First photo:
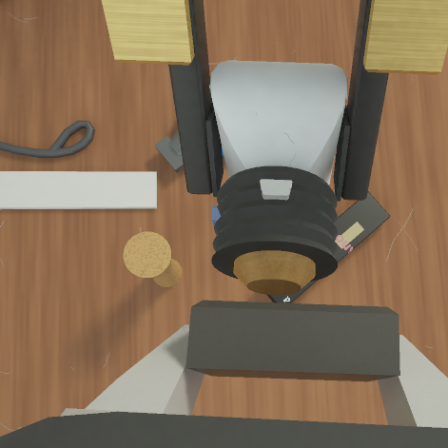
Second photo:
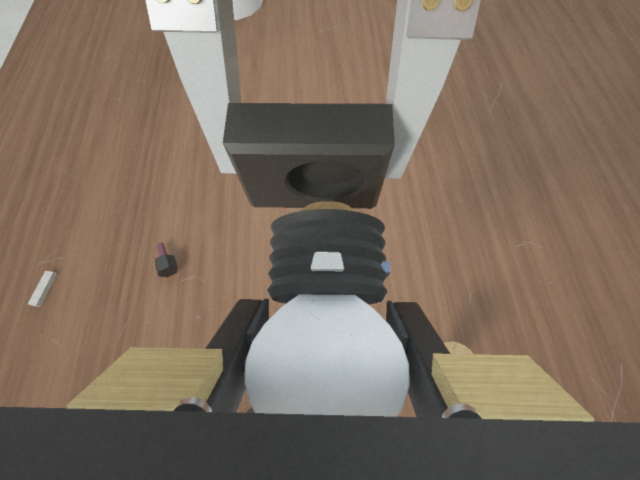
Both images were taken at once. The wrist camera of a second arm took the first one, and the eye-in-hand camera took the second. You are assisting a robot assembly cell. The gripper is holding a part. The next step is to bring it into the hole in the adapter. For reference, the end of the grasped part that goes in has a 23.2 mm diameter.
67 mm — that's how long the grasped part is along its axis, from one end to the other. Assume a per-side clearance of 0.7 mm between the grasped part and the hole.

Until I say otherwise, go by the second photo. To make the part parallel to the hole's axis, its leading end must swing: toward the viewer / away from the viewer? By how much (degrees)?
3 degrees away
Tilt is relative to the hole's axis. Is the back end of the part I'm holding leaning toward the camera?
No.
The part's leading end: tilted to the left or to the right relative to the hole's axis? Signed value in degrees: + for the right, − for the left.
0
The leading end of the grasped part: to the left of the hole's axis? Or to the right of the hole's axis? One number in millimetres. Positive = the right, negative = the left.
+0.7
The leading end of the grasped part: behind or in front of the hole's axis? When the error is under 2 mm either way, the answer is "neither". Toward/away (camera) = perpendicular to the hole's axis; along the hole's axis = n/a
behind
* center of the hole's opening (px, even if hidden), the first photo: [275, 315]
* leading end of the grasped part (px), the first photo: [273, 287]
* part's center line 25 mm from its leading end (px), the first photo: [276, 207]
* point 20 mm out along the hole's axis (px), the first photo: [277, 245]
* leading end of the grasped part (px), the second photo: [327, 210]
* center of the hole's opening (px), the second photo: [326, 183]
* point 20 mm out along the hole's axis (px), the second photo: [325, 241]
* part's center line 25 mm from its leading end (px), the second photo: [327, 287]
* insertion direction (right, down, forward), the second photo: [0.02, -0.94, 0.35]
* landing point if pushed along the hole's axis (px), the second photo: [328, 187]
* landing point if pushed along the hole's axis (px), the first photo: [272, 316]
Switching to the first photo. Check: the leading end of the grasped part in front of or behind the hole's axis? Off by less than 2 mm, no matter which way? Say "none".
behind
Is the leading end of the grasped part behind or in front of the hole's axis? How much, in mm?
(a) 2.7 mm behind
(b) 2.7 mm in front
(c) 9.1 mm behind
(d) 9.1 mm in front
a
